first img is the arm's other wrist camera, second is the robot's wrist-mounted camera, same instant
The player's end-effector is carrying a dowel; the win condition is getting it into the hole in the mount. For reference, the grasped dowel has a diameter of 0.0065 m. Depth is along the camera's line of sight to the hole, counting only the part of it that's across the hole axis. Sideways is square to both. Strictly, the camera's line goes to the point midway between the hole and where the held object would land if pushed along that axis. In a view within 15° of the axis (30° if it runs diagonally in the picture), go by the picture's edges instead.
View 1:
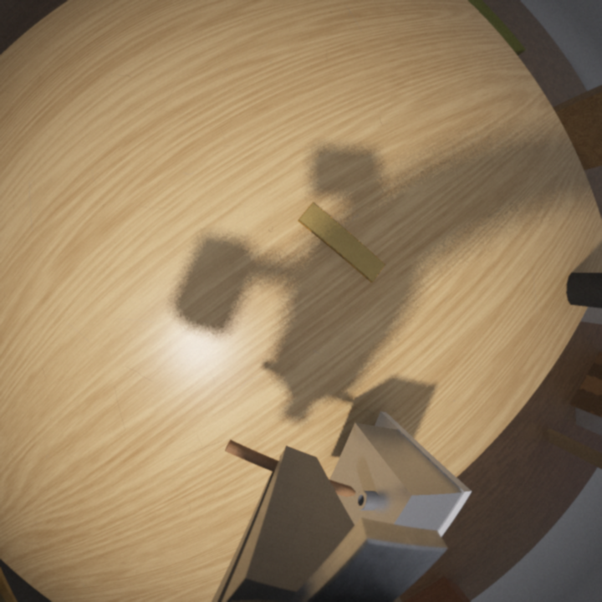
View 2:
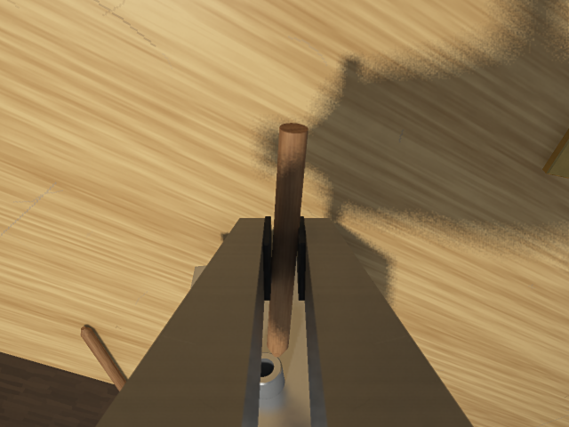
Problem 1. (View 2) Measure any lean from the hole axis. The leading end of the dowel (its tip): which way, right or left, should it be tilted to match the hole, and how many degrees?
Right, 10°
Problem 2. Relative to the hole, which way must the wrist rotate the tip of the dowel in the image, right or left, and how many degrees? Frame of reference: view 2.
Right, 10 degrees
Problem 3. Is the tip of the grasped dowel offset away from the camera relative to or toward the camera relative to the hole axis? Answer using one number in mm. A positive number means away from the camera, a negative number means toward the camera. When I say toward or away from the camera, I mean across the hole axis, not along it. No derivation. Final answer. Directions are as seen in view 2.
-1
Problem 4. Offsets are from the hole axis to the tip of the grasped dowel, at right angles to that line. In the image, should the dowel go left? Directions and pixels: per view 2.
Yes
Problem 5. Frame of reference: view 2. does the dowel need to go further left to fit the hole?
yes
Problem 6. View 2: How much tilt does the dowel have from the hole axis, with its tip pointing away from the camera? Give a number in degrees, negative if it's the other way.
-4
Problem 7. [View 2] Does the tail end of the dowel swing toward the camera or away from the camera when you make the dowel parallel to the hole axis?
toward
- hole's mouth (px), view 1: [360, 500]
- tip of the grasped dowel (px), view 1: [354, 493]
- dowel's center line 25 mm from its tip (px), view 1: [313, 480]
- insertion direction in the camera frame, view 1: [0.93, 0.31, 0.18]
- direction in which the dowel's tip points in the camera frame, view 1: [0.88, 0.47, 0.08]
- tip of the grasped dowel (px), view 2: [277, 353]
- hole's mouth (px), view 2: [263, 367]
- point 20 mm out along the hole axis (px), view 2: [253, 325]
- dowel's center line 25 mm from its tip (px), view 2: [281, 289]
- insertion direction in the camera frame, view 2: [0.11, 0.80, 0.59]
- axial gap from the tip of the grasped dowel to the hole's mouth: 6 mm
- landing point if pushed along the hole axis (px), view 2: [279, 366]
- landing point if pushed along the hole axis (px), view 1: [364, 493]
